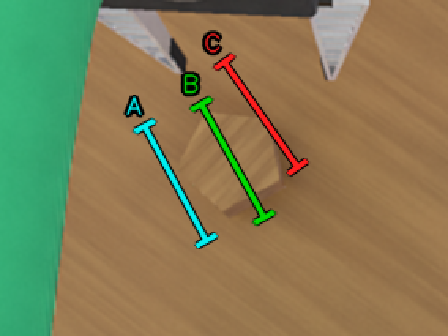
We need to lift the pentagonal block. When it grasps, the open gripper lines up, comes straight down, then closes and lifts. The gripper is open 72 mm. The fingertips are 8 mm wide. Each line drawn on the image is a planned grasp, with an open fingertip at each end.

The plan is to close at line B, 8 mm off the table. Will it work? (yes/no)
yes
